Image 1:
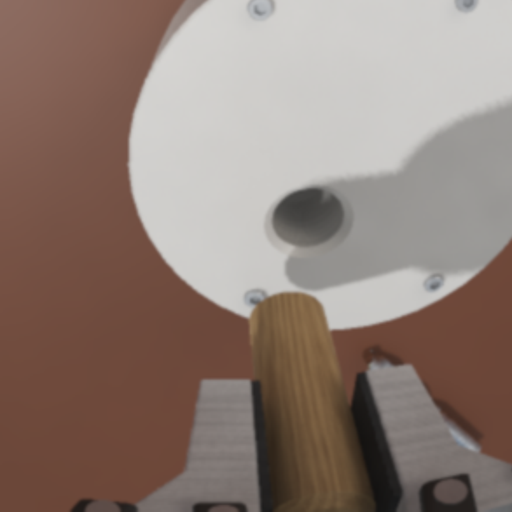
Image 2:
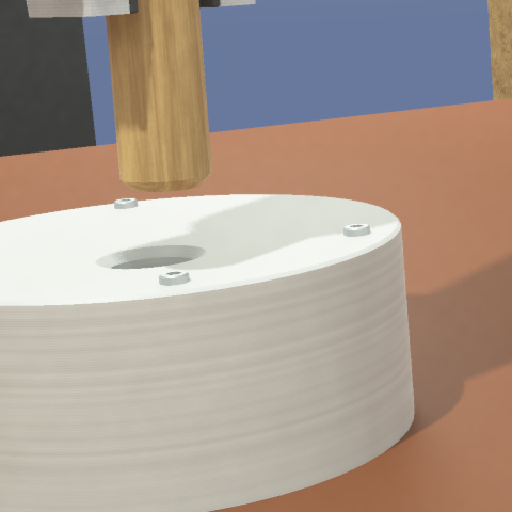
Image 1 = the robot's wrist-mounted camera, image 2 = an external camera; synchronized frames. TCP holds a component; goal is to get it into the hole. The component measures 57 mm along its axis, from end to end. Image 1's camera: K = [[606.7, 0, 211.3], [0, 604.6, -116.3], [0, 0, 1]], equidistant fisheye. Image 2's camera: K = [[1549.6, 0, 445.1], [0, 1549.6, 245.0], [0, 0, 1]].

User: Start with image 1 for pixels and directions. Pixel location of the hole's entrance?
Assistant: (309, 222)

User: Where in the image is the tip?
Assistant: (286, 313)

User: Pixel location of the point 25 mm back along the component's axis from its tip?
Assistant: (299, 391)

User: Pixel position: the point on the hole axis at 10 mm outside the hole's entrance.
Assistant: (314, 245)

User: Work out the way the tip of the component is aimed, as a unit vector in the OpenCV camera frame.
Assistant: [0.00, 0.00, 1.00]

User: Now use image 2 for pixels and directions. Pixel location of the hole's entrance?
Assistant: (151, 256)

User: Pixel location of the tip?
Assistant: (167, 186)

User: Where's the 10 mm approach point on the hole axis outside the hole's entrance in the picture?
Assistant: (145, 205)

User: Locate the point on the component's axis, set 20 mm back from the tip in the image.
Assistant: (157, 74)

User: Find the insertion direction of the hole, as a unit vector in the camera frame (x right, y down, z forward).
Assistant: [0.06, 0.98, 0.20]

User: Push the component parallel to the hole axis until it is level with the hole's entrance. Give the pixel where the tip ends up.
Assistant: (176, 271)

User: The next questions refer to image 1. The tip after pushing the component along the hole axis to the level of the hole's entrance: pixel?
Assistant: (280, 273)

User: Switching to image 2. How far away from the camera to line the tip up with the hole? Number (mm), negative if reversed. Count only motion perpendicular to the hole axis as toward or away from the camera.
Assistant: 16

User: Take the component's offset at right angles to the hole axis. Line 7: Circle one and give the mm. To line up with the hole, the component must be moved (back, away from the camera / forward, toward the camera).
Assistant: Back, away from the camera, 16 mm

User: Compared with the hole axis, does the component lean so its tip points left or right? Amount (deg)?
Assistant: 1° left

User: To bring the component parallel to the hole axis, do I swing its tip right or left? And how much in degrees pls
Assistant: 1° right

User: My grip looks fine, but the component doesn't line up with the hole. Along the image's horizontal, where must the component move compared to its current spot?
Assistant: To the left of it.

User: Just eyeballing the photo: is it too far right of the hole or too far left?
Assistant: It's too far right.

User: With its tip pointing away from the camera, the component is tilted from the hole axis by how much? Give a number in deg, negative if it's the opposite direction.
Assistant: -1

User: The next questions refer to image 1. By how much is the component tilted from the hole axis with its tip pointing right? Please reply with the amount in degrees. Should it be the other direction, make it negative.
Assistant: -1
